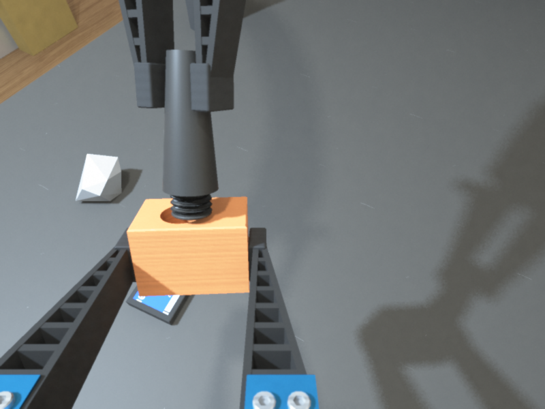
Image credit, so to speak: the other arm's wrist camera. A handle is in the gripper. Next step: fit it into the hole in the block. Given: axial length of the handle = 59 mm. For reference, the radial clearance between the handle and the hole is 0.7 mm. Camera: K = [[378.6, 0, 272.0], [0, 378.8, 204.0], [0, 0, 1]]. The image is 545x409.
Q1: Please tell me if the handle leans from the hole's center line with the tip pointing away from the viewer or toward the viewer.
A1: toward
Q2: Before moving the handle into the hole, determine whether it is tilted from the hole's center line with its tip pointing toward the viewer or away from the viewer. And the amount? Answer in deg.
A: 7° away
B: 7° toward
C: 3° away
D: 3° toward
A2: B
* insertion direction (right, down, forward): [0.00, 0.90, 0.43]
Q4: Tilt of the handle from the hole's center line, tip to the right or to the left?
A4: left
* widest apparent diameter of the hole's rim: 45 px
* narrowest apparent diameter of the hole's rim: 19 px
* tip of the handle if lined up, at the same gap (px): [182, 209]
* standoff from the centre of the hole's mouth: 1.7 mm
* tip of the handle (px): [191, 213]
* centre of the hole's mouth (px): [182, 213]
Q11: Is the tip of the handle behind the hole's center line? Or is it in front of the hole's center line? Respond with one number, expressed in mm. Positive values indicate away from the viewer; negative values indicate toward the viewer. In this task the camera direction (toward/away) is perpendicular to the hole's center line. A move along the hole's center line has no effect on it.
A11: -4.8
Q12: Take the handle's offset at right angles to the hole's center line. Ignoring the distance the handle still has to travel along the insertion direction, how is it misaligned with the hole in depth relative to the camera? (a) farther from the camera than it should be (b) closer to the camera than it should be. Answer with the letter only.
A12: b
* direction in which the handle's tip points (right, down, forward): [-0.03, 0.95, 0.31]
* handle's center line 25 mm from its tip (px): [189, 149]
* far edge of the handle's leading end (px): [190, 208]
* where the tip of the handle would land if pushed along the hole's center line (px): [192, 217]
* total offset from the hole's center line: 6.0 mm
